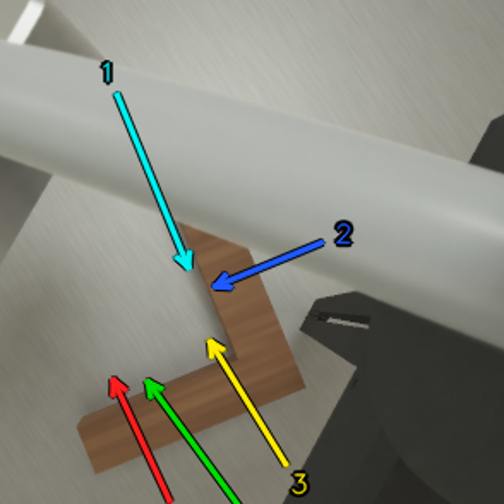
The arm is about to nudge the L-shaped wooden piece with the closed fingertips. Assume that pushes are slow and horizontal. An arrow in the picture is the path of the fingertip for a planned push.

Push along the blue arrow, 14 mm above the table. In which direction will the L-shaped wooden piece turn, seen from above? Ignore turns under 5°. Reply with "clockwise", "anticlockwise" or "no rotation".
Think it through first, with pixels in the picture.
The push goes from (322, 242) to (215, 286).
In the picture, it goes mostly left.
The center of mass is at (205, 333).
The push's line passes above the center of mass.
Pushing left, above the center of mass, turns it counterclockwise.
Answer: anticlockwise
